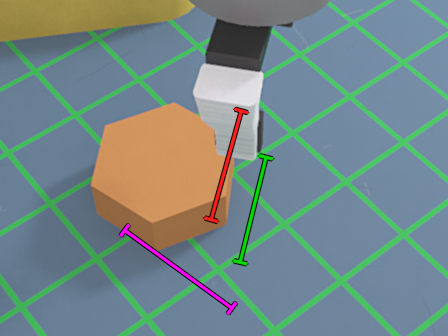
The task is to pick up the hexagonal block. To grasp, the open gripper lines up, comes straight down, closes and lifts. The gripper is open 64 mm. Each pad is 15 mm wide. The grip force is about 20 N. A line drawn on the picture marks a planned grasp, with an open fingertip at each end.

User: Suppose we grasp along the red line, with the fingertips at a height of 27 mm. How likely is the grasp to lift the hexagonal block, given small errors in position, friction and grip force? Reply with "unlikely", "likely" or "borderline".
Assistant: unlikely
